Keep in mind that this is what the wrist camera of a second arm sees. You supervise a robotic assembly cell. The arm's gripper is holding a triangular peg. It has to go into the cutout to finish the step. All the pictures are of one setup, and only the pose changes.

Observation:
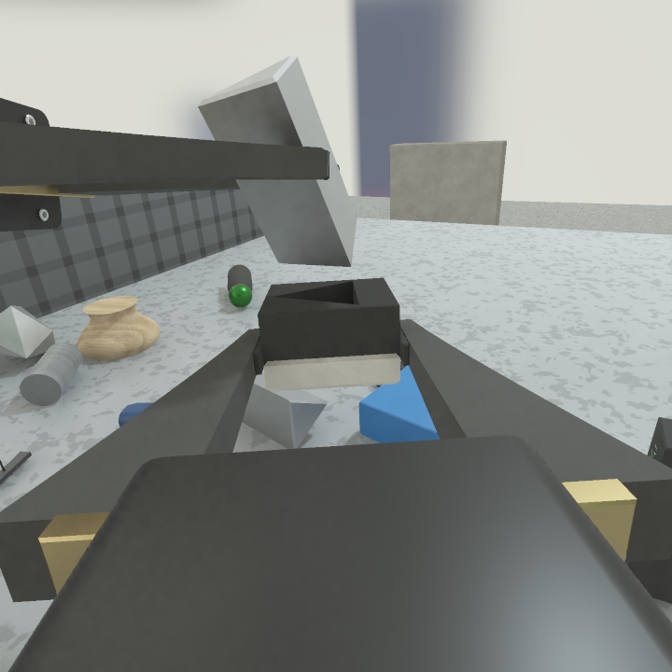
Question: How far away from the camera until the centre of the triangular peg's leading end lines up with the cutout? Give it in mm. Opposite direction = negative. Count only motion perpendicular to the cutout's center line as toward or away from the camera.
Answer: -2

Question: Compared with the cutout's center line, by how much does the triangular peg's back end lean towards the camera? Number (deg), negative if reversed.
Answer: 18

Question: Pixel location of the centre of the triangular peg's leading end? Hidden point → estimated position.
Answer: [329, 250]

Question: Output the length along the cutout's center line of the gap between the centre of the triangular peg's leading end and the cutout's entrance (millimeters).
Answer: 16 mm

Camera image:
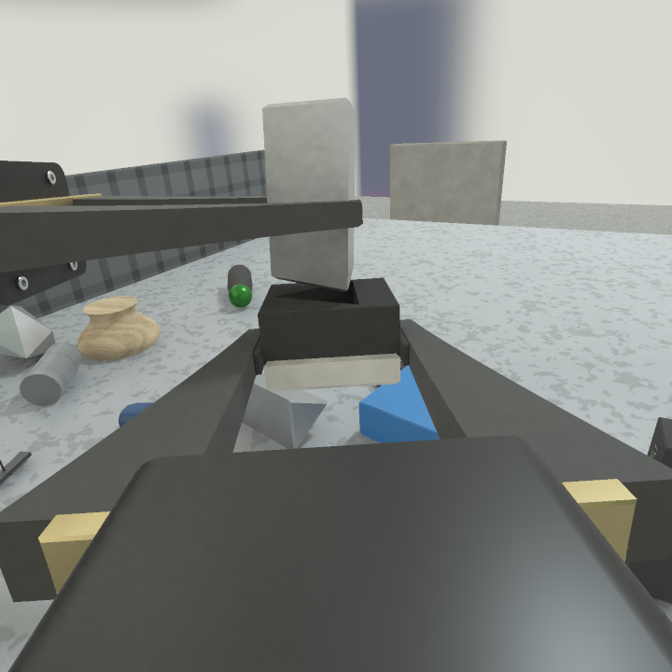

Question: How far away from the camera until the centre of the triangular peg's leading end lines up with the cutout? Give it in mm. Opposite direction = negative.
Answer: -4

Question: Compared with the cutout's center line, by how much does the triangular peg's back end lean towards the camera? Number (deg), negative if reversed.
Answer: 2

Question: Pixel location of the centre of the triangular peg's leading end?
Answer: [324, 279]

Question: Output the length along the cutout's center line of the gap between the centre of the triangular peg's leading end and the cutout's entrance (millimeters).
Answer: 4 mm

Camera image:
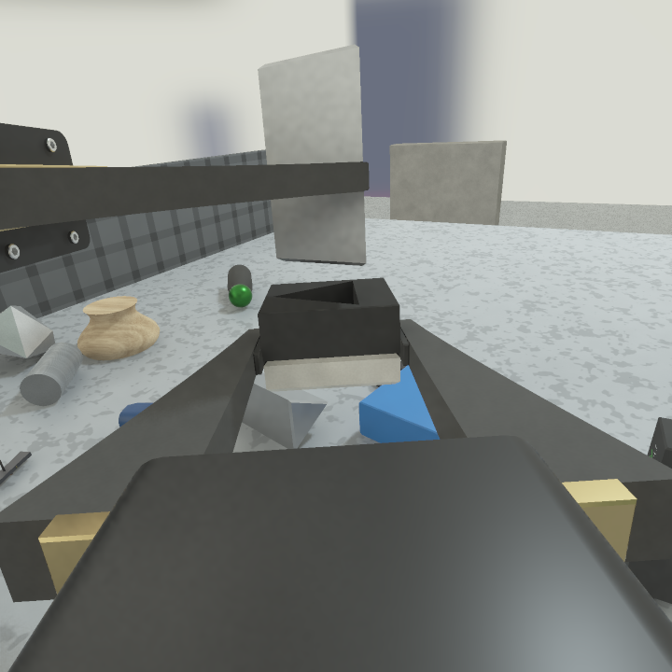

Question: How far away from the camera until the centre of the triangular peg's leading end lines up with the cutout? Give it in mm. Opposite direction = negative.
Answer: 9

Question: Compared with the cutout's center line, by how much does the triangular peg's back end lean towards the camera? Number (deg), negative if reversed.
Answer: 0

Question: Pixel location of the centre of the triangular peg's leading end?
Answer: [335, 258]

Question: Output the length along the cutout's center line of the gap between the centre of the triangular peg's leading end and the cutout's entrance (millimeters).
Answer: 15 mm

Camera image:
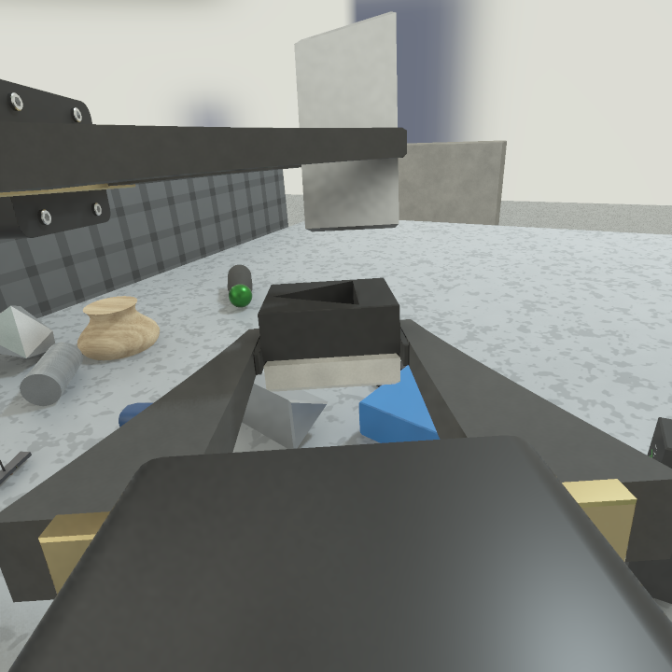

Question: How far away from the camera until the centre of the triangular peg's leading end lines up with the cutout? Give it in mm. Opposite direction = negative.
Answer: 4

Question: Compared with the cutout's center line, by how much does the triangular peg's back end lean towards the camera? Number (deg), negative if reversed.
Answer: -7

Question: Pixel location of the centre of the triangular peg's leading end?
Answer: [363, 229]

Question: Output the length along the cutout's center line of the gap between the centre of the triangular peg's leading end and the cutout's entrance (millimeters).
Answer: 24 mm

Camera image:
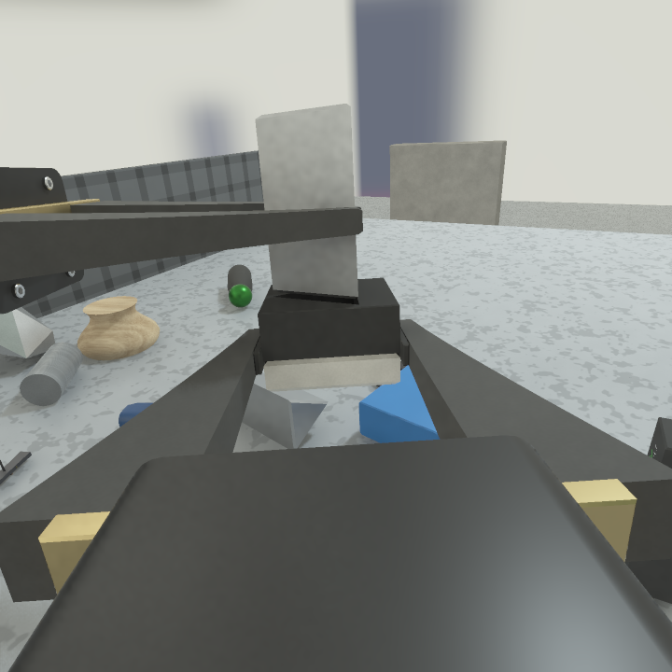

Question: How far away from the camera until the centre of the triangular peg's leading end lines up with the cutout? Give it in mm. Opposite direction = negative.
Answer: 0

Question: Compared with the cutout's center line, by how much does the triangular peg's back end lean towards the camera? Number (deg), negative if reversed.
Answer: 0

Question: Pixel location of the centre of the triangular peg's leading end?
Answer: [327, 289]

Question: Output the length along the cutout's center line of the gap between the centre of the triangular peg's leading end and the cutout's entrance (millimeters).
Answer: 2 mm

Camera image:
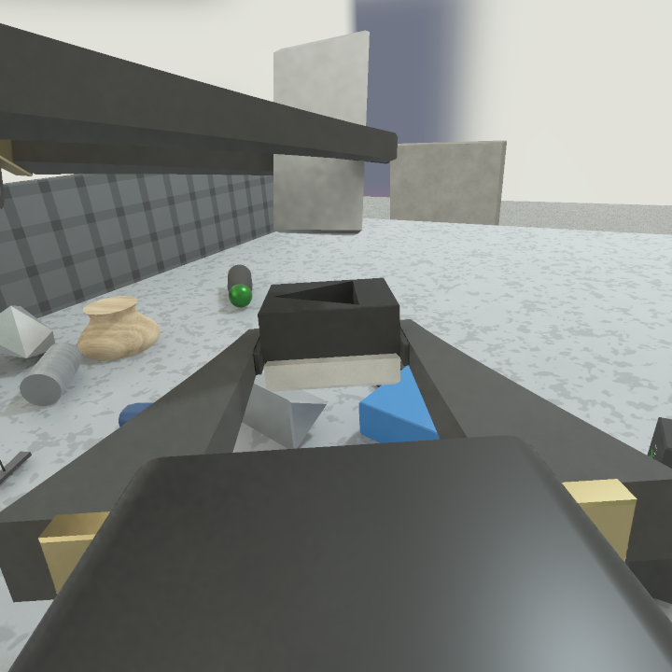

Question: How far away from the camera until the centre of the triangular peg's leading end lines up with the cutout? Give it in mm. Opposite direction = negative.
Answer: -1

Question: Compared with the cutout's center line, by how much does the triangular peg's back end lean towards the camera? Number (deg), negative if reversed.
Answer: -8

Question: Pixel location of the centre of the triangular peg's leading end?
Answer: [330, 234]

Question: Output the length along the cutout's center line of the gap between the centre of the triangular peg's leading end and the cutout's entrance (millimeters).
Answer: 22 mm

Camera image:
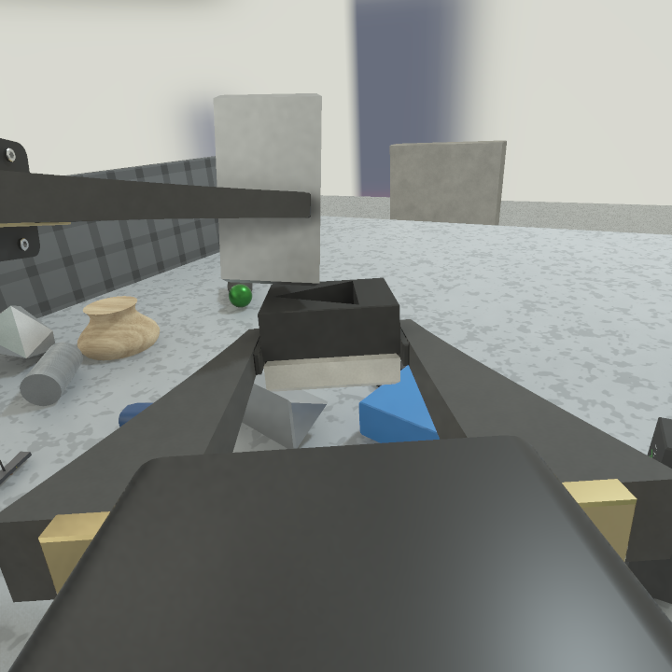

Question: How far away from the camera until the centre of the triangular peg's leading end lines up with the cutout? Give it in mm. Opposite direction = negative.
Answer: 0

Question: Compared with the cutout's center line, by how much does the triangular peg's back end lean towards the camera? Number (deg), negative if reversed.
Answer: -5

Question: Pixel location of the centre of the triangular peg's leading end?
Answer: [277, 280]

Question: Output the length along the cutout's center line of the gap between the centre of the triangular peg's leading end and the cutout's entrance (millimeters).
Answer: 7 mm

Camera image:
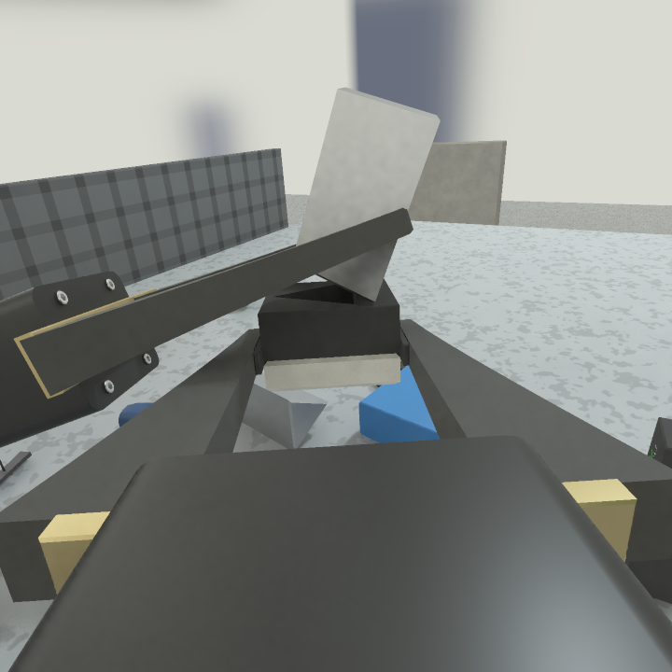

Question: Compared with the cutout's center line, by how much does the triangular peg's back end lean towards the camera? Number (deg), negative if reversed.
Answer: 7

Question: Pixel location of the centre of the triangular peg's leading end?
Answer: [344, 279]

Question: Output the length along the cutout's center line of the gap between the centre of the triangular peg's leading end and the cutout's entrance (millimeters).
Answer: 5 mm
